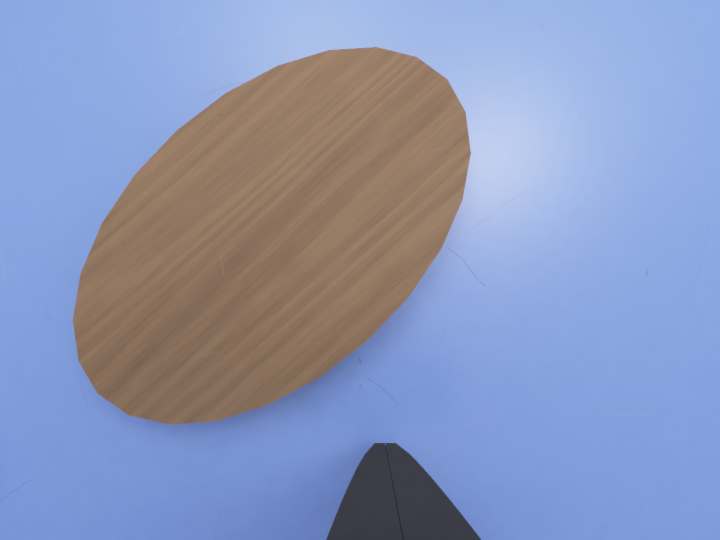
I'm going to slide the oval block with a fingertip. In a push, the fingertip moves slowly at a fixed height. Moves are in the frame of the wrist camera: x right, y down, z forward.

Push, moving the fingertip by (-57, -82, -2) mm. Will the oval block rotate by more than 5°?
Yes

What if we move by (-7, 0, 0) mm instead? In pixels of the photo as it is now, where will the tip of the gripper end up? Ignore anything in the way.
(364, 465)

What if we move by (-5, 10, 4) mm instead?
(369, 490)

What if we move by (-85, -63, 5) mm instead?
(131, 273)
